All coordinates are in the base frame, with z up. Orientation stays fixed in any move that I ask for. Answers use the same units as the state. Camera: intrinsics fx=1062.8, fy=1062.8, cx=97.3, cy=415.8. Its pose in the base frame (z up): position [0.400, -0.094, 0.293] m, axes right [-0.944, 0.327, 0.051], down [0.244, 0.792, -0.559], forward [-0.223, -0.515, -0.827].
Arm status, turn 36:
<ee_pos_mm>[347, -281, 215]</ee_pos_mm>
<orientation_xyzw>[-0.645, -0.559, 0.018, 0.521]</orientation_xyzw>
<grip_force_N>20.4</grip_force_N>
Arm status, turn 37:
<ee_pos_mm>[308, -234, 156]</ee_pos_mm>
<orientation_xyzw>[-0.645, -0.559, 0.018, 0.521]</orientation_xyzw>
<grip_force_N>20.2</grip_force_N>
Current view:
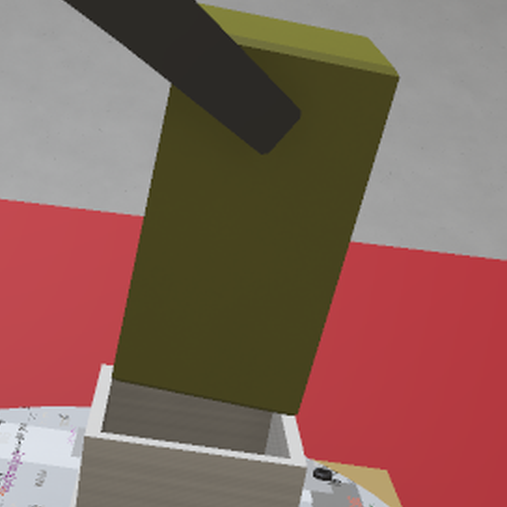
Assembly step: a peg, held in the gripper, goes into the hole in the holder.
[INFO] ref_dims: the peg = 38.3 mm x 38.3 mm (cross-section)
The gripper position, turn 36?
[347, -281, 215]

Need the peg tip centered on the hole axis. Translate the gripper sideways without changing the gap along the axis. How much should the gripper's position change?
[-2, -3, -2]
